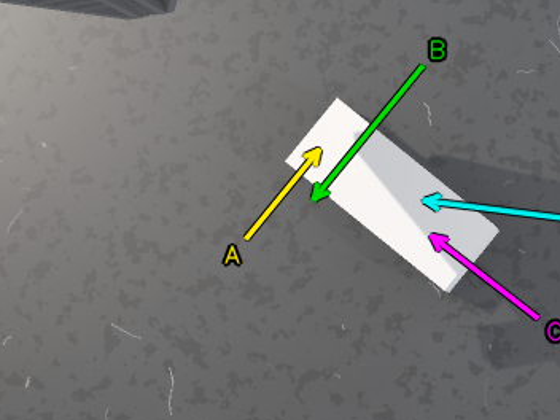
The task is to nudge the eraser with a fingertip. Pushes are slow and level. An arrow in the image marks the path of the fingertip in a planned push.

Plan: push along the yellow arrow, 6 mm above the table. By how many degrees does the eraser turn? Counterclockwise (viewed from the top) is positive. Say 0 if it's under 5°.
-23
